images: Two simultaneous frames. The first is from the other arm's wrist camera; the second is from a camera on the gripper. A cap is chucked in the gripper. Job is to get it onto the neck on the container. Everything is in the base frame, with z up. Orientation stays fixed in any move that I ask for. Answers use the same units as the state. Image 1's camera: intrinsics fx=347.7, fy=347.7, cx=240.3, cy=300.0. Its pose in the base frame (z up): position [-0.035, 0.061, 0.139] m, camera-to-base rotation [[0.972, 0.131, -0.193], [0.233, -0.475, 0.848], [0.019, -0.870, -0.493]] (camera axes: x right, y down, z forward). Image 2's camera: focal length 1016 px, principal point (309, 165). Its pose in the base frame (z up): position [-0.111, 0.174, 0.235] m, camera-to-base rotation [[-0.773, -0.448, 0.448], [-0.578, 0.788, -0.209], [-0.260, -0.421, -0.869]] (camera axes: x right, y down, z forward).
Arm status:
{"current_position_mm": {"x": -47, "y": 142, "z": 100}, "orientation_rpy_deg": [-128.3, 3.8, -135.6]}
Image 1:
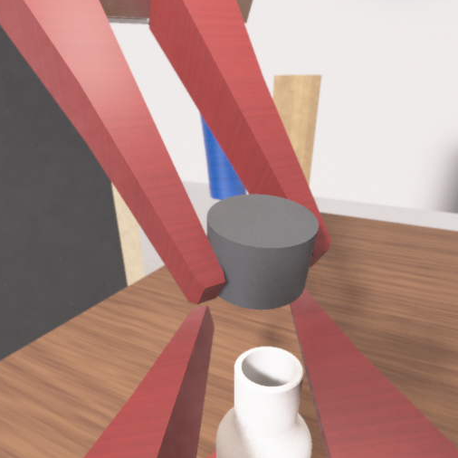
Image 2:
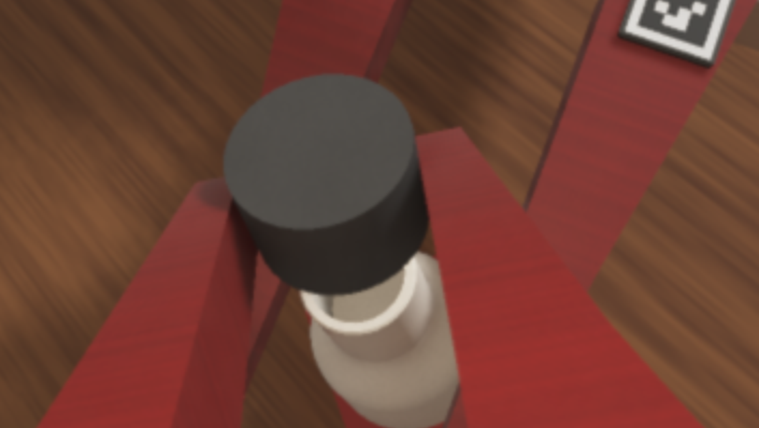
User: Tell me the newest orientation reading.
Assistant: [-128.3, 3.8, -135.6]
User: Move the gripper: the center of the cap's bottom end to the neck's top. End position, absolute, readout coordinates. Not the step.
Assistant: {"x": -42, "y": 143, "z": 69}
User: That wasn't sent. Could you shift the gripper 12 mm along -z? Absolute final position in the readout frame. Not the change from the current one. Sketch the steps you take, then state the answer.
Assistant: Now at {"x": -47, "y": 142, "z": 100}
Move by {"x": 0, "y": 0, "z": -12}
x: -47 + 0 = -47
y: 142 + 0 = 142
z: 100 - 12 = 88
Answer: {"x": -47, "y": 142, "z": 88}
